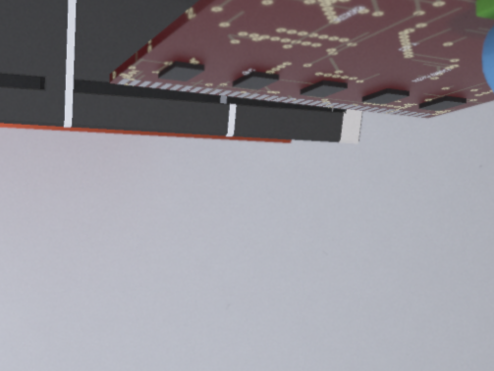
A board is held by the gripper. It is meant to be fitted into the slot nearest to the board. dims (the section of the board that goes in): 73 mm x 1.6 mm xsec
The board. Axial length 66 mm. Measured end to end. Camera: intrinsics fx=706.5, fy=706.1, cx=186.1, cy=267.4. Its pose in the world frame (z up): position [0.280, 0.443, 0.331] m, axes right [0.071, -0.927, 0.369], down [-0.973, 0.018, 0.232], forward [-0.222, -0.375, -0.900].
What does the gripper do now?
Swing the board's back end 13° down in the image and 2° closer to the camera, pivoting on its leading end. Shift the board 3.5 mm farther from the camera. Then guide it straight in.

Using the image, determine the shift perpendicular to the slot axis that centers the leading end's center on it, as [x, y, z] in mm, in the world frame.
[0.0, -3.5, 0.0]

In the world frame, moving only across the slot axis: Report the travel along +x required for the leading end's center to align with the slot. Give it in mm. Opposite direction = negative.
0.0

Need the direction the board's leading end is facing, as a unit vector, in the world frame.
[-0.23, 0.03, -0.97]

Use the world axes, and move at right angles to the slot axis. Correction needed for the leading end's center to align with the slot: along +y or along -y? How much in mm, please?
3.5 mm -y

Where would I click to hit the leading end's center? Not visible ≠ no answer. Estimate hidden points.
(285, 98)

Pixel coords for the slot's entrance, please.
(220, 97)

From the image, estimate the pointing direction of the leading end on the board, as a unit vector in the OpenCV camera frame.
[-0.40, 0.00, 0.91]

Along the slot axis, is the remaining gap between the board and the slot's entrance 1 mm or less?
No

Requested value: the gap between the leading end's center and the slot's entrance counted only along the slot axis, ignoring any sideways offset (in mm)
38.7

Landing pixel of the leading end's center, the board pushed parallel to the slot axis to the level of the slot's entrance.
(207, 96)

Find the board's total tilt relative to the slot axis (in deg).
14
